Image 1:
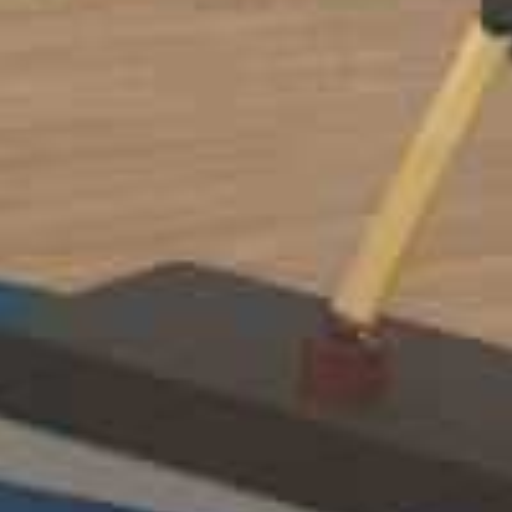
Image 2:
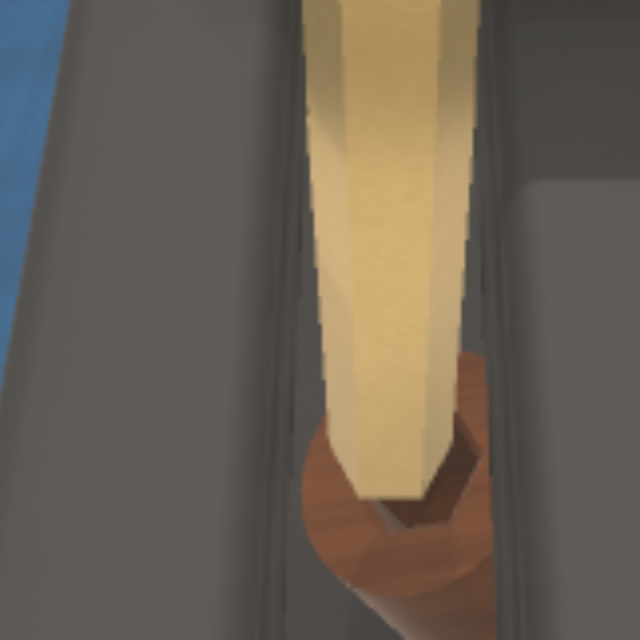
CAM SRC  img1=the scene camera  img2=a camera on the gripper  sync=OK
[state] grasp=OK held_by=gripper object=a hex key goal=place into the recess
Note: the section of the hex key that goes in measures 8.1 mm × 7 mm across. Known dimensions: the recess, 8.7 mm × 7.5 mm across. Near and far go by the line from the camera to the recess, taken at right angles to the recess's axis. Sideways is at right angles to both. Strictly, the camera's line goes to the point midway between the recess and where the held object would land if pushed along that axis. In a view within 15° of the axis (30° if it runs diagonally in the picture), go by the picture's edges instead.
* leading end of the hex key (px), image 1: (350, 319)
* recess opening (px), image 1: (348, 337)
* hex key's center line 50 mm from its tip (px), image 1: (479, 64)
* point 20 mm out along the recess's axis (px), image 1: (365, 228)
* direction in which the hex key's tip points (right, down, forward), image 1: [-0.45, 0.89, 0.05]
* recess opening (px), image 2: (415, 467)
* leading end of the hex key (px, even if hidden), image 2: (390, 446)
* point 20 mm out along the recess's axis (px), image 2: (284, 330)
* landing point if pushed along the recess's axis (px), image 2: (411, 468)
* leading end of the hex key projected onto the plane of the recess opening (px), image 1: (347, 338)

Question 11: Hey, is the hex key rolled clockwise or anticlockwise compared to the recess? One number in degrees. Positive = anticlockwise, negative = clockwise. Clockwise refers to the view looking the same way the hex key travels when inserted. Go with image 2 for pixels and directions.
-1

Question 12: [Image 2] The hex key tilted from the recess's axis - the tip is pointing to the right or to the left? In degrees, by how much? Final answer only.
left, 12°

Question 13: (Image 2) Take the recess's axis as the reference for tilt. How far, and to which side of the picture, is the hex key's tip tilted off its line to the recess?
12° to the left

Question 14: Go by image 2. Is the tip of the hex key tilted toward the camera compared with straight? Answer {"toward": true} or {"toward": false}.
{"toward": false}

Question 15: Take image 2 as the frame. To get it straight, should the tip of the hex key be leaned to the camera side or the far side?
Lean it 23° to the camera side.
